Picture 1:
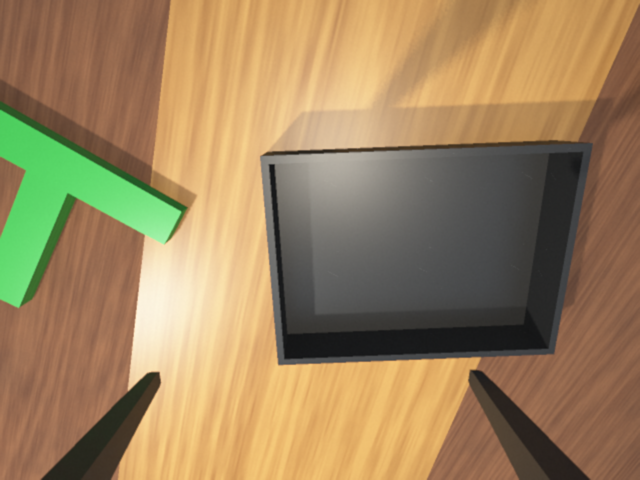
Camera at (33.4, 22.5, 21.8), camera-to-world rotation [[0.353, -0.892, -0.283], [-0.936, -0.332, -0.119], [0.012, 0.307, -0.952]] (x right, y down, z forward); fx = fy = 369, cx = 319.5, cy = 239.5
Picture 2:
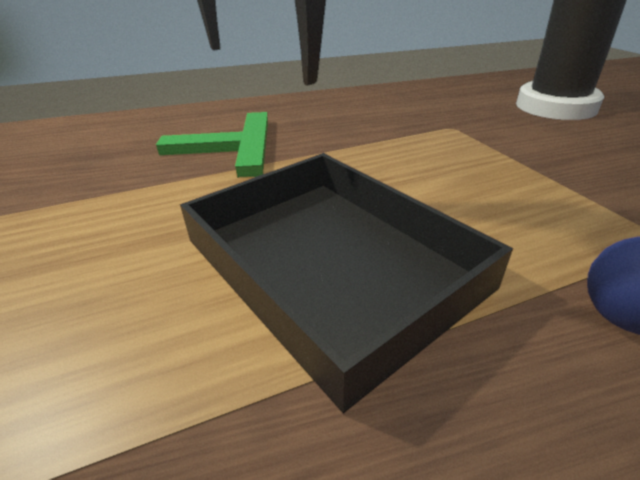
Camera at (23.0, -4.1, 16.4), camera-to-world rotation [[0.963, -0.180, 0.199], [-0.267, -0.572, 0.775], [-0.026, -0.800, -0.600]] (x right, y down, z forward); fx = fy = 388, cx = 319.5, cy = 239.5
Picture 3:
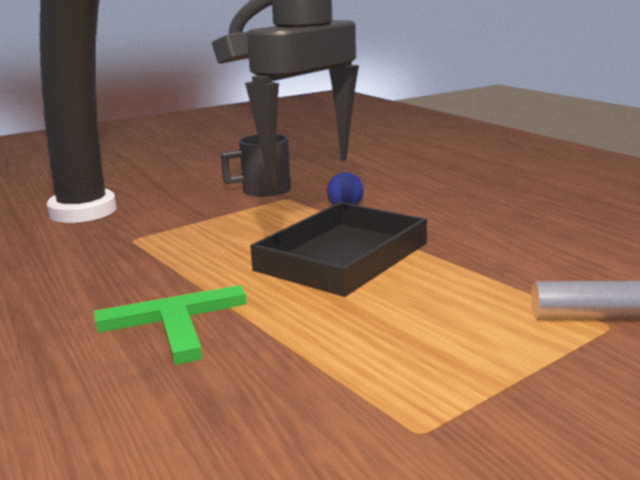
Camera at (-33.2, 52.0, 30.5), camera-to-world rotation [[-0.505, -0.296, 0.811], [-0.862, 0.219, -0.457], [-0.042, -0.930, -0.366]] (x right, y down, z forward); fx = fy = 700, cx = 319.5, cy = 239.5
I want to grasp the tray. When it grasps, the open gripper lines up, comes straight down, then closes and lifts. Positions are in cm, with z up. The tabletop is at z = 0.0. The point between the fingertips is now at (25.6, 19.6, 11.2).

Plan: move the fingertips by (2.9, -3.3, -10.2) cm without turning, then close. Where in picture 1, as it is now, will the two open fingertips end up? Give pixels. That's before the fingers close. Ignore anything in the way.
(295, 240) and (472, 239)

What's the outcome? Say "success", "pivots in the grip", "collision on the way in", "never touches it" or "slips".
never touches it

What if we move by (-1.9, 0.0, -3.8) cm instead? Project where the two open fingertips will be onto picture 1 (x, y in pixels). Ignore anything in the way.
(184, 353) and (416, 352)

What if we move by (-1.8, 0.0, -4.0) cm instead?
(186, 348) and (416, 347)

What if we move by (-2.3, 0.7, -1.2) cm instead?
(141, 398) and (413, 397)
